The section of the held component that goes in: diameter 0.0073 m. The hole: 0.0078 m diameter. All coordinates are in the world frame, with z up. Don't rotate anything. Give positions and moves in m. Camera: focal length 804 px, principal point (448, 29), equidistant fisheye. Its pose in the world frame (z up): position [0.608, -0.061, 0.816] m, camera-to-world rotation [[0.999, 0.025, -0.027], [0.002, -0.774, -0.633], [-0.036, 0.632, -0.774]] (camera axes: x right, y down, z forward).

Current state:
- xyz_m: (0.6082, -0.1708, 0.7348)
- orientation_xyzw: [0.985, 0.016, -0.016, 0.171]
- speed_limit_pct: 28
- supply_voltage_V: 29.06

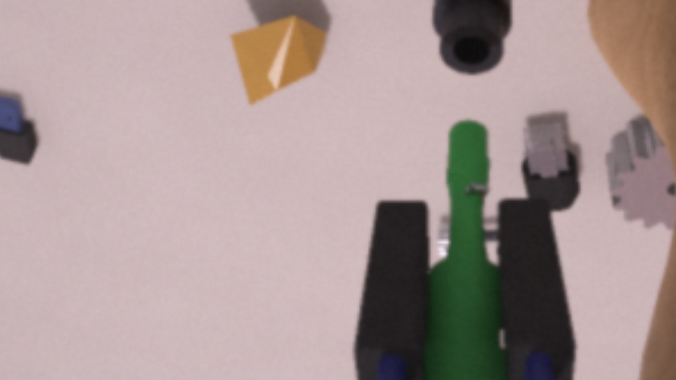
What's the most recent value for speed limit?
28%
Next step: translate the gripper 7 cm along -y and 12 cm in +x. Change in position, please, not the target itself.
(0.1200, -0.0700, 0.0000)
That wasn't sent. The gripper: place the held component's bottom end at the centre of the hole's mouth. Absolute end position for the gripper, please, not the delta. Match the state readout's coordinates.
(0.6084, -0.1708, 0.7117)
